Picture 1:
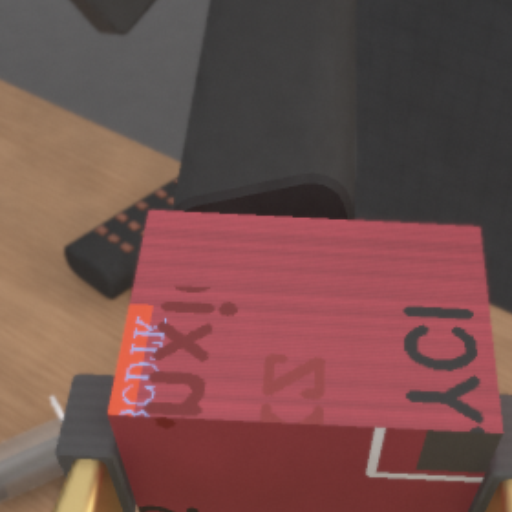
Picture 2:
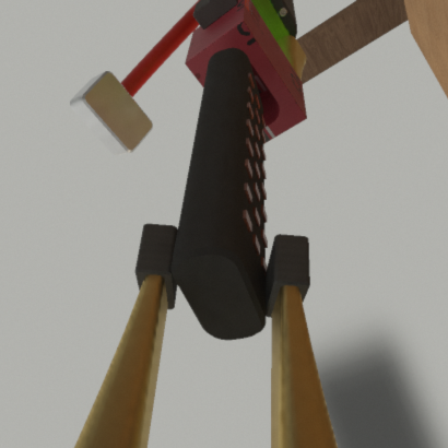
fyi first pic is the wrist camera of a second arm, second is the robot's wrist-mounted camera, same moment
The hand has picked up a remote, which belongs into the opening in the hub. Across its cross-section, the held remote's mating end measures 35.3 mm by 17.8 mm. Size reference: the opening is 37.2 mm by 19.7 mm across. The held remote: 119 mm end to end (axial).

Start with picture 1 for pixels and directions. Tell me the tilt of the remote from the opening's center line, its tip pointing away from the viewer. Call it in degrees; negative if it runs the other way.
0
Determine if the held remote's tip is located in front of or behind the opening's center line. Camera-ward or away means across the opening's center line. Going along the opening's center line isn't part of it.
Behind
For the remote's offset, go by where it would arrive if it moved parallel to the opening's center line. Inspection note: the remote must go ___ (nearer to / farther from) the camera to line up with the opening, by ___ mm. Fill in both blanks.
Nearer to, 2.5 mm
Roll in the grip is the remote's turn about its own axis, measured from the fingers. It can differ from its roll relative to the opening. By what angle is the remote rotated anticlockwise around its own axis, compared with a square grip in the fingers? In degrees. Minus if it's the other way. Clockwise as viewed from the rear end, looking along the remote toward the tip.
22
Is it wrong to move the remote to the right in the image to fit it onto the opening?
No
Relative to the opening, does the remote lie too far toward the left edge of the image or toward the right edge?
It lies too far toward the left edge.
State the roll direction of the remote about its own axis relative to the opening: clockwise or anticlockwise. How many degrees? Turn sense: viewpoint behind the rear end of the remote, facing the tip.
Clockwise, 18°
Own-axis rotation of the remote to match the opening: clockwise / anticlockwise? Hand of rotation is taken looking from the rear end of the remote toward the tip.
Anticlockwise
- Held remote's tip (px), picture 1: (261, 225)
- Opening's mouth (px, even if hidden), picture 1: (316, 279)
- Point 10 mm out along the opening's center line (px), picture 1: (318, 239)
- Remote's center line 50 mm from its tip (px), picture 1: (276, 66)
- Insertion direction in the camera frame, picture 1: [-0.04, 0.84, -0.54]
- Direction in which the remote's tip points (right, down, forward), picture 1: [-0.04, 0.84, -0.54]
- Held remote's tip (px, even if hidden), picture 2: (236, 88)
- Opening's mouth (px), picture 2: (247, 95)
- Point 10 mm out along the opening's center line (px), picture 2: (246, 105)
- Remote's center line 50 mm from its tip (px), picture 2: (231, 152)
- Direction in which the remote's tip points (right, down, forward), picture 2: [0.05, -0.71, 0.71]
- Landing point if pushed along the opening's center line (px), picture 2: (237, 73)
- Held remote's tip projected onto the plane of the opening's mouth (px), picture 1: (256, 284)
